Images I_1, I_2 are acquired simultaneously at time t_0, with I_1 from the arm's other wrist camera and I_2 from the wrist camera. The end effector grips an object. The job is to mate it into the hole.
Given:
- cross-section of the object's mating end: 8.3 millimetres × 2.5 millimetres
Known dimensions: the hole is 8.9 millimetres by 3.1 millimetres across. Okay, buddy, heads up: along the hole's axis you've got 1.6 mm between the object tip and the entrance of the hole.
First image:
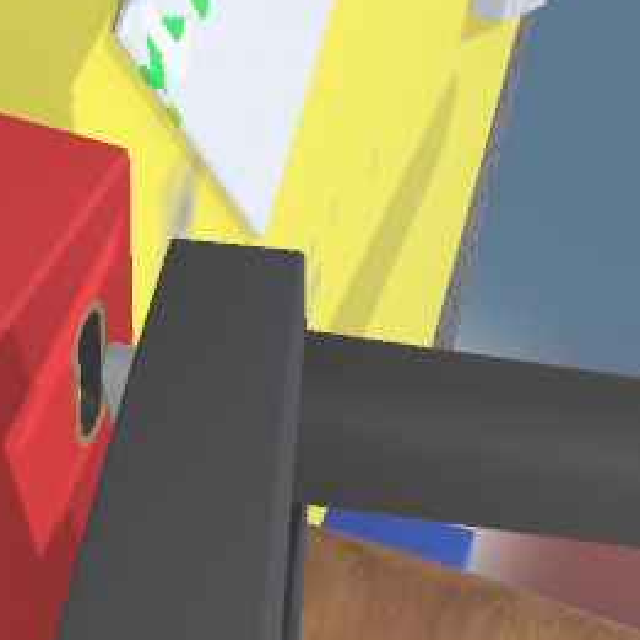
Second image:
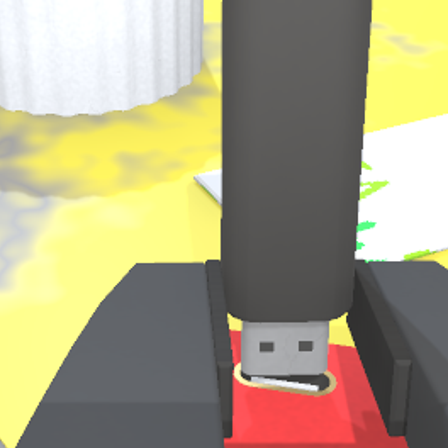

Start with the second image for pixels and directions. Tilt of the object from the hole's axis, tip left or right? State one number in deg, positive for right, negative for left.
1
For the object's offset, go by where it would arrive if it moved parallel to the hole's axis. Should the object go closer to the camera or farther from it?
Farther
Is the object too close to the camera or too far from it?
Too close
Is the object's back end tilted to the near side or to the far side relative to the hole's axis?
Far side
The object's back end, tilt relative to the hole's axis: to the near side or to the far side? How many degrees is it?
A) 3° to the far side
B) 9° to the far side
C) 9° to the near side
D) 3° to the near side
B
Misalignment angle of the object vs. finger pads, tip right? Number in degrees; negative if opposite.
1
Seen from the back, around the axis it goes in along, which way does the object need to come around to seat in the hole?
Clockwise
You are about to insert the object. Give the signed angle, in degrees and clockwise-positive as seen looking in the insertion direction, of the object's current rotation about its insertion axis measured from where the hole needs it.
-14°
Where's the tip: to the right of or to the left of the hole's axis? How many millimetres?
0 mm
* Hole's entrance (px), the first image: (90, 374)
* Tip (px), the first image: (111, 392)
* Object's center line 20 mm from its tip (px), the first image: (459, 440)
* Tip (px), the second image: (283, 370)
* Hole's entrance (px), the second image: (284, 377)
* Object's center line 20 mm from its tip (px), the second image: (290, 173)
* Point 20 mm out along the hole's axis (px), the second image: (296, 199)
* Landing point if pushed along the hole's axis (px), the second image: (283, 383)
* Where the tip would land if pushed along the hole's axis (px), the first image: (83, 385)
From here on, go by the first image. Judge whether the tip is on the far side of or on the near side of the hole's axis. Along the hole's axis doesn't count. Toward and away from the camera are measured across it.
Near side
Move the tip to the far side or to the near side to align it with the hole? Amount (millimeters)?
1 mm to the far side
